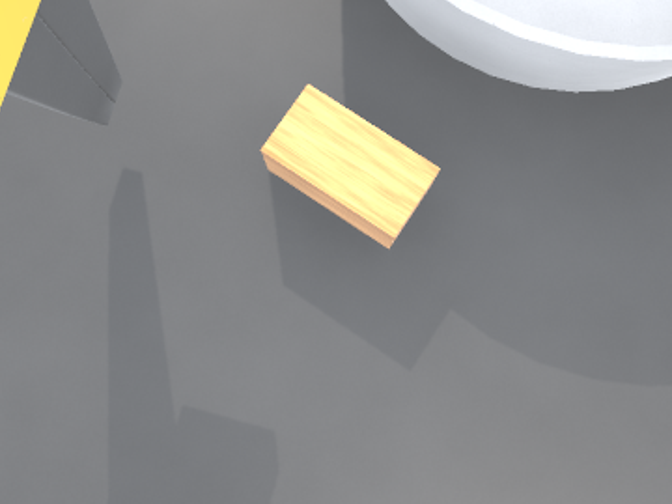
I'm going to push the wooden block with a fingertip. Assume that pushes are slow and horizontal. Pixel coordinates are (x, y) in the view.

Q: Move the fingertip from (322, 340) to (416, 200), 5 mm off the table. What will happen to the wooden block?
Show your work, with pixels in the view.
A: In the view, it goes mostly up.
The center of mass is at (349, 169).
The push's line passes right of the center of mass.
Pushing up, right of the center of mass, turns it counterclockwise.
Answer: It slides, and turns counterclockwise by about 45° (seen from above).
